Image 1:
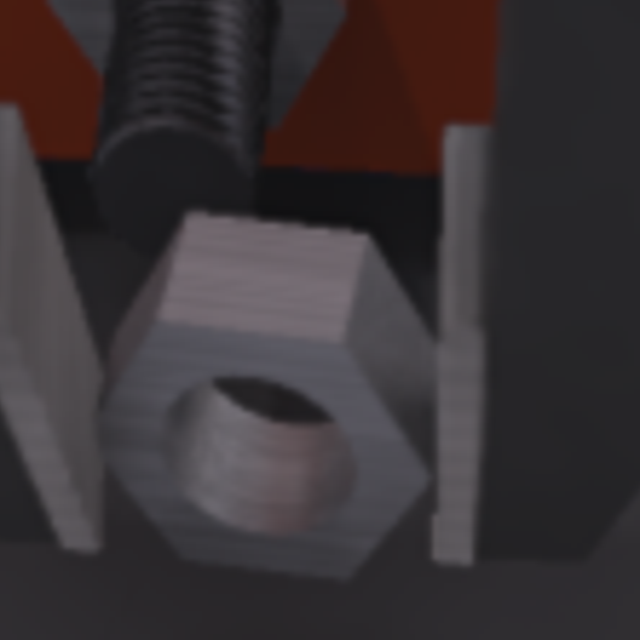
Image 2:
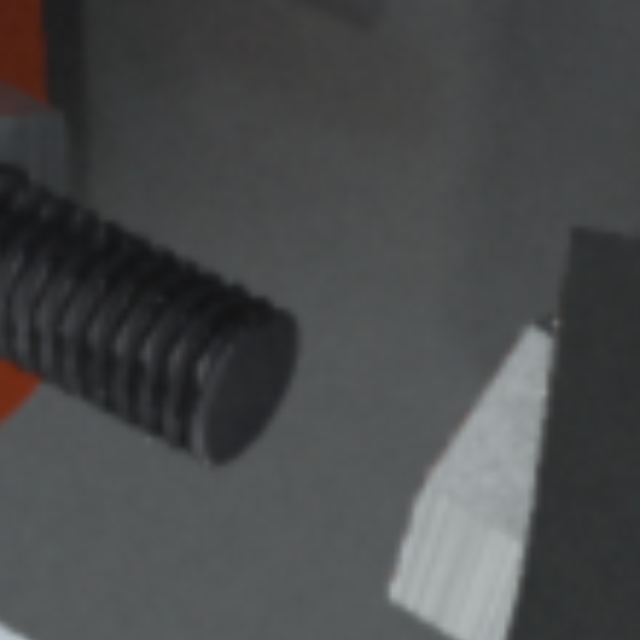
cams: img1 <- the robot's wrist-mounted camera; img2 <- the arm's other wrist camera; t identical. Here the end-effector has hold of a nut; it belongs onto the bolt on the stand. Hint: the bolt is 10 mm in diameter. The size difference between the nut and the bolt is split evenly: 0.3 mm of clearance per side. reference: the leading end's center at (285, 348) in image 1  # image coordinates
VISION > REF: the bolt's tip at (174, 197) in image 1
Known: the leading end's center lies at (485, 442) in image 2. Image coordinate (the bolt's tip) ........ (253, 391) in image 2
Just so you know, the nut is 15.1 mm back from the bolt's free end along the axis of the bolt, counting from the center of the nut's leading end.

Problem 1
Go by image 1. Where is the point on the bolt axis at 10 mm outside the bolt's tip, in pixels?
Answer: (160, 312)
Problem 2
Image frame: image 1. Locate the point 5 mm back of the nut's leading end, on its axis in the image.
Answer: (269, 411)
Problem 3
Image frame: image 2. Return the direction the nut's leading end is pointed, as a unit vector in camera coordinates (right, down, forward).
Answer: [-0.86, -0.51, 0.06]
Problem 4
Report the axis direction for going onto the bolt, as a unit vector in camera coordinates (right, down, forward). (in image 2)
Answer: [-0.88, -0.44, 0.15]
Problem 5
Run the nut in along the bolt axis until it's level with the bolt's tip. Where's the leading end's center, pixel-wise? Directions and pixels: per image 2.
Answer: (234, 314)
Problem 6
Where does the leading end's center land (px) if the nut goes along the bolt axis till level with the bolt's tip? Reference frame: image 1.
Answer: (299, 171)
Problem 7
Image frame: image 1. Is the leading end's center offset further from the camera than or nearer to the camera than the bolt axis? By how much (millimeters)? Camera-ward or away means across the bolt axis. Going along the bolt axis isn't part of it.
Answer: 3.1 mm nearer
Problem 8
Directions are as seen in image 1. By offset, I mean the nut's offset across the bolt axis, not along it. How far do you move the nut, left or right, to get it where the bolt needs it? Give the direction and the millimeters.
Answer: 7.0 mm left
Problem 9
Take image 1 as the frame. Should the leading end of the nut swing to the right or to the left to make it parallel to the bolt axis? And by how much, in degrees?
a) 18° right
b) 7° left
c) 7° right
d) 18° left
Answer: b
